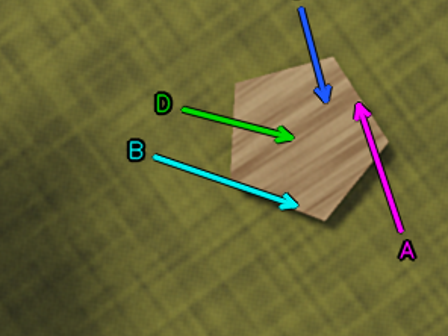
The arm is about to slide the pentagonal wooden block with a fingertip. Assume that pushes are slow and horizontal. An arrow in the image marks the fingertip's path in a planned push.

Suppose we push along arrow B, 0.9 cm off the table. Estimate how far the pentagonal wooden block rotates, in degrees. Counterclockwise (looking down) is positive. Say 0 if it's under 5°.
43

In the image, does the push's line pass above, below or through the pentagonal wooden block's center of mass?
Below it

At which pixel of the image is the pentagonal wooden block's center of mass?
(302, 137)

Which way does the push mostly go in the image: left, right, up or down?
right

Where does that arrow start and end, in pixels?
From (155, 157) to (295, 205)
